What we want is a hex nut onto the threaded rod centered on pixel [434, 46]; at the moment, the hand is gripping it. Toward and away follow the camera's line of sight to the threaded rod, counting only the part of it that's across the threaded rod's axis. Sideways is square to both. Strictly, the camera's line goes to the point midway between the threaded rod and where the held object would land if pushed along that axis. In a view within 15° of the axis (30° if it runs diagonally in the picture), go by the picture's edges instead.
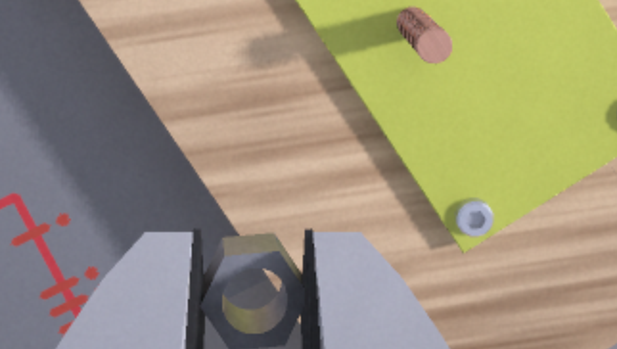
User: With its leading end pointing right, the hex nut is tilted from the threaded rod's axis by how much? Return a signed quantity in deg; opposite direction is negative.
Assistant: -6
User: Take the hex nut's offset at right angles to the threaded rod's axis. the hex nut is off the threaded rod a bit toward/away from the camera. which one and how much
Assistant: away, 3 mm
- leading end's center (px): (251, 278)
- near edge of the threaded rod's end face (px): (428, 29)
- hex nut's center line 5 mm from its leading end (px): (254, 300)
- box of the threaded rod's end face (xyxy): [417, 28, 452, 64]
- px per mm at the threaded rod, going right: 6.3
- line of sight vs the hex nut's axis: 24°
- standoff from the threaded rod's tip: 44 mm
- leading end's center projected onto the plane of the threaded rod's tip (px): (251, 134)
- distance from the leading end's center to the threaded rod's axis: 33 mm
